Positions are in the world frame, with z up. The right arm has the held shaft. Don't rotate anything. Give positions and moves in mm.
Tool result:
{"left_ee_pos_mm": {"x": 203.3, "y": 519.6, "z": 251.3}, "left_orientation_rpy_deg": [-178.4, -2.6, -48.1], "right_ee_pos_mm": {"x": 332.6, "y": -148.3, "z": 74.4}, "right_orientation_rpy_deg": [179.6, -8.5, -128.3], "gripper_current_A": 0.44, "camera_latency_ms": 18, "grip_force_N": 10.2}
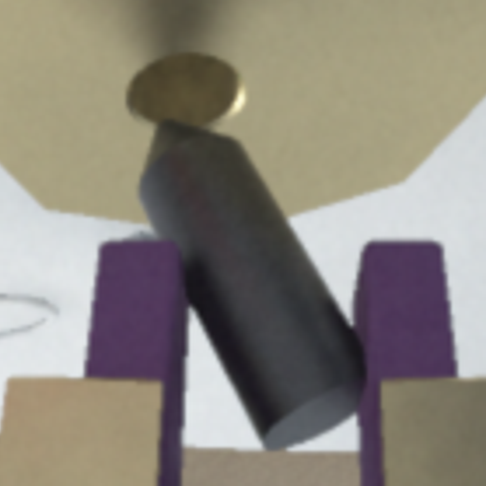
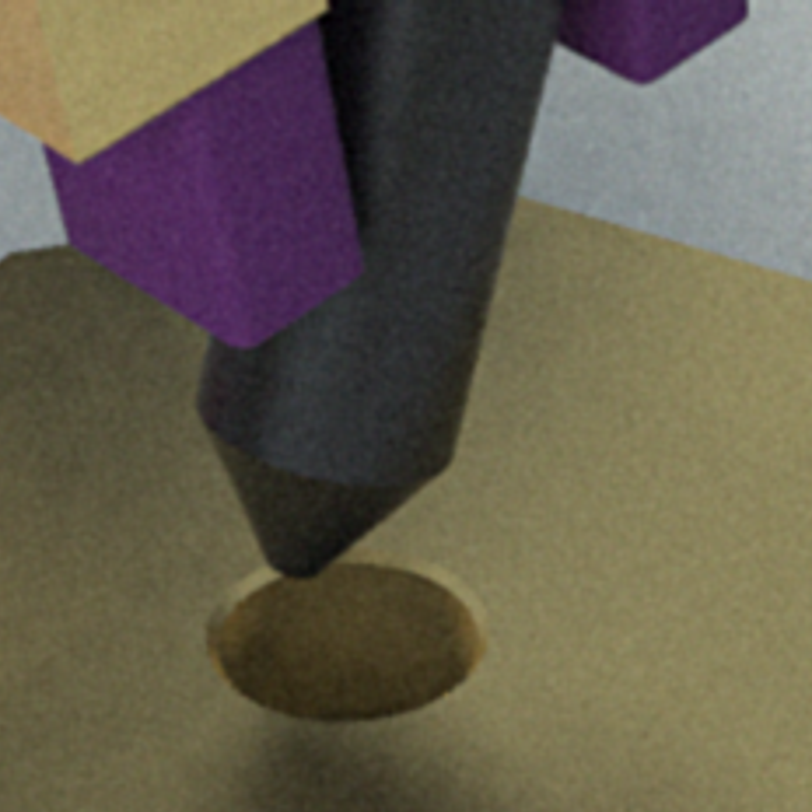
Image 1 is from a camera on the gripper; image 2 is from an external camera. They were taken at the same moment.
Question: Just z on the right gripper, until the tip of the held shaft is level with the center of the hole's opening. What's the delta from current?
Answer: {"x": 0.0, "y": 0.0, "z": -9.1}
